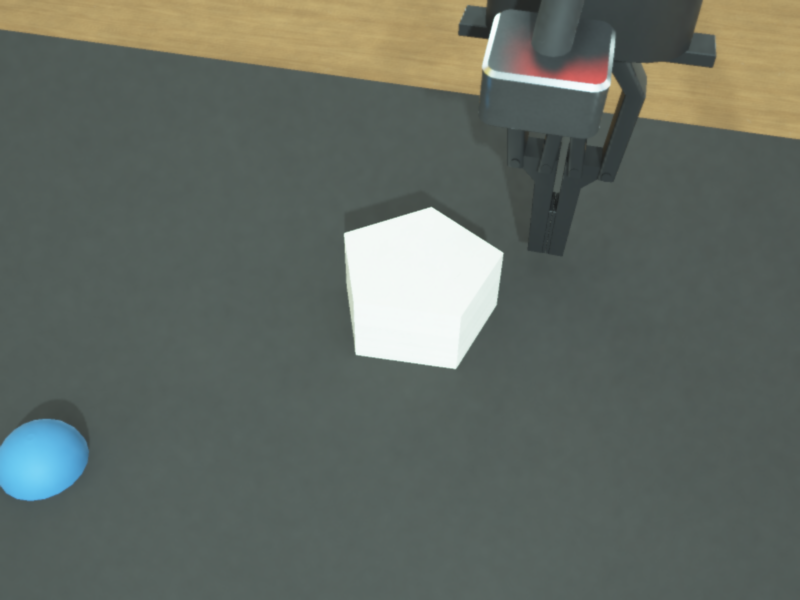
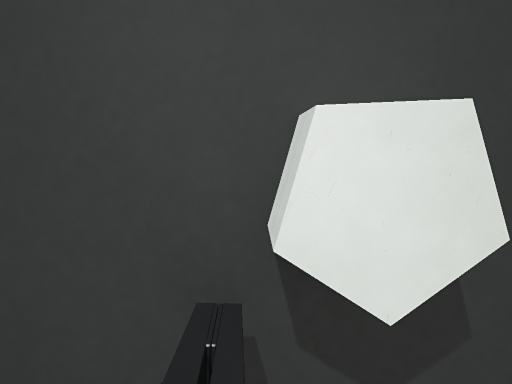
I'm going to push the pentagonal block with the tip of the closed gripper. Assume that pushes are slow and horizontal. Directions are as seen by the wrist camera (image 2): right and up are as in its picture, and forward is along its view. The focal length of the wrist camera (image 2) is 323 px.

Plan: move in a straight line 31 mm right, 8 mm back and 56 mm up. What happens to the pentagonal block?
It slides, and turns clockwise by about 30° (seen from above).
